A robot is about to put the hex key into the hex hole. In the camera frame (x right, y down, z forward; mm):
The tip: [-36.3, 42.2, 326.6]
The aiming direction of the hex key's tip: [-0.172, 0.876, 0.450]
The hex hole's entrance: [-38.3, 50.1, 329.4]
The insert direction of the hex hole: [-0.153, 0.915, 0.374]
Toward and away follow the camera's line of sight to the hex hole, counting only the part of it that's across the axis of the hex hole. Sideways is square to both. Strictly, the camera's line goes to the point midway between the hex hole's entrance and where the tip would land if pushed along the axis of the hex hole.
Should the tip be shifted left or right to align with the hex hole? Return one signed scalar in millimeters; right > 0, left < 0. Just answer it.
-0.7
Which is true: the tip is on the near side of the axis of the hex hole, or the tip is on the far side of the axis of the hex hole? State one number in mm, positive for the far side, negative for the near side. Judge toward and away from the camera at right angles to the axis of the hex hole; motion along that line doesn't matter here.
0.3
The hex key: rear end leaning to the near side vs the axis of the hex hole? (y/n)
Yes
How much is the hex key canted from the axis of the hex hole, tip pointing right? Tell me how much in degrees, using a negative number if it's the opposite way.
-1
